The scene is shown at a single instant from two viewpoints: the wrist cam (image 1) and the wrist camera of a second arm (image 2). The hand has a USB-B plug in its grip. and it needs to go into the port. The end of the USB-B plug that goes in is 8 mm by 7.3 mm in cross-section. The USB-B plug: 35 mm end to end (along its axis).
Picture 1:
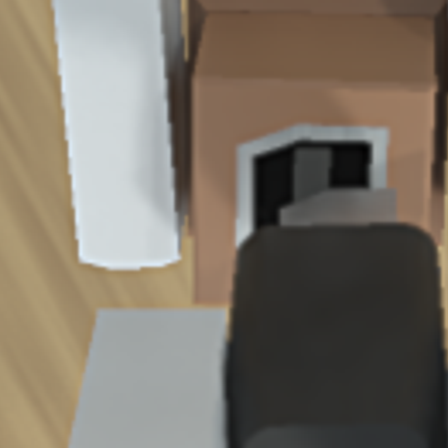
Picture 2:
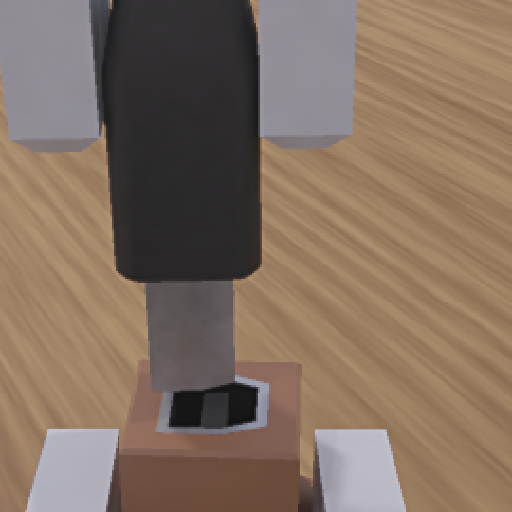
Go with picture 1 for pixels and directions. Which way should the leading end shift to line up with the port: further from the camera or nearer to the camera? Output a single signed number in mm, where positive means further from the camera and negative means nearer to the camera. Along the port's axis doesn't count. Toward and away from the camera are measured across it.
-2

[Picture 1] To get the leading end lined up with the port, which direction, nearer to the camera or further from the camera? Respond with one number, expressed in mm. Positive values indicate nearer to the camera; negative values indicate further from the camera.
2

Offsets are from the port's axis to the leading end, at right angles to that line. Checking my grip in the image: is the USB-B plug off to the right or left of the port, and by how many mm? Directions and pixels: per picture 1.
Right, 2 mm

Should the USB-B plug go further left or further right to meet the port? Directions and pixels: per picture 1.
left

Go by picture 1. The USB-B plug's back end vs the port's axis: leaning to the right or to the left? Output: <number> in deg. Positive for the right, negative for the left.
1

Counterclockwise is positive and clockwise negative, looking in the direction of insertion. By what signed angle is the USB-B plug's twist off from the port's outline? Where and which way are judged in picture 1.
+3°

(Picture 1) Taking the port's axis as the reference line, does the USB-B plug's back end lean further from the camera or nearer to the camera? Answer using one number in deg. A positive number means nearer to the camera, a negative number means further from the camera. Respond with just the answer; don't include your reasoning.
1
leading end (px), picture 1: x=339, y=246
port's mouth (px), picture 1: x=310, y=199
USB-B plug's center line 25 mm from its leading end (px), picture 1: x=338, y=431
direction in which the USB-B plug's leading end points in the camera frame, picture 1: [0.05, -0.43, 0.90]
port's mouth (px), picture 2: x=214, y=403
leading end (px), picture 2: x=194, y=368
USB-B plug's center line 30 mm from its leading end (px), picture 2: x=181, y=32
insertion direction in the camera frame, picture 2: [0.02, 0.83, 0.55]
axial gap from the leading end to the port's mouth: 2 mm
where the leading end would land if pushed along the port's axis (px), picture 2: x=194, y=389
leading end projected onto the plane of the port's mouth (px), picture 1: x=340, y=232

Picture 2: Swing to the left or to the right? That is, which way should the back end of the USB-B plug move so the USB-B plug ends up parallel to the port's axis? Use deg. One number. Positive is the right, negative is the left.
1

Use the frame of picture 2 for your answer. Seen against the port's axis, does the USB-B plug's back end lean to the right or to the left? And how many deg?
left, 1 degree

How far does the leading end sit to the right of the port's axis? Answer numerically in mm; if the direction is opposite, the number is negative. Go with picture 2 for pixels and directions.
-2
